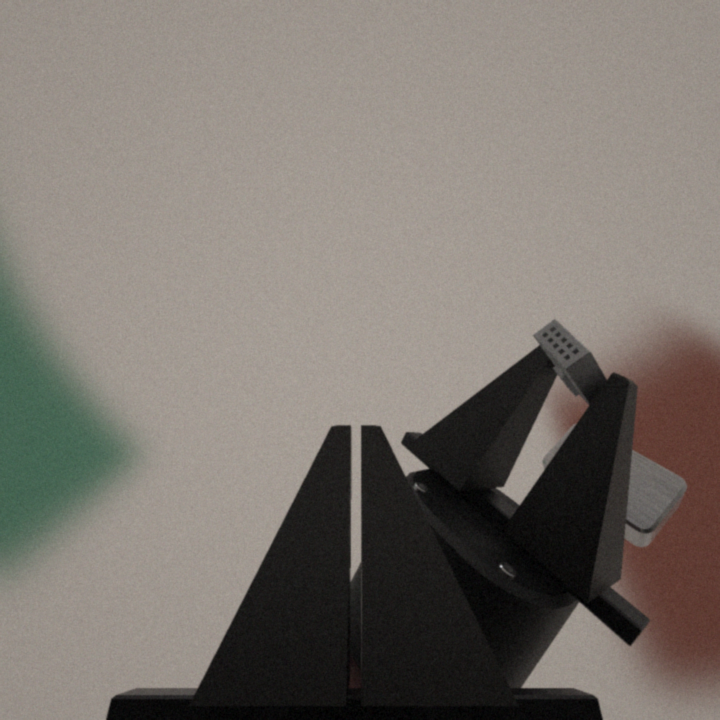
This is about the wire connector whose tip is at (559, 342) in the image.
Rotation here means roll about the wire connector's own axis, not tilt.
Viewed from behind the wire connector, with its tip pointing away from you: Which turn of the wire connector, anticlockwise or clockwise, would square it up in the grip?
clockwise

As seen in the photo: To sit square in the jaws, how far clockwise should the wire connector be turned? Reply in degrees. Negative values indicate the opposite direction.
-21

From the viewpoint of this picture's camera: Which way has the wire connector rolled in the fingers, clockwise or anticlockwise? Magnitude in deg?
clockwise, 21 degrees

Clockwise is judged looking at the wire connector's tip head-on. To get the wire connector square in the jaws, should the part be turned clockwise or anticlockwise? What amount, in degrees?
anticlockwise, 21 degrees
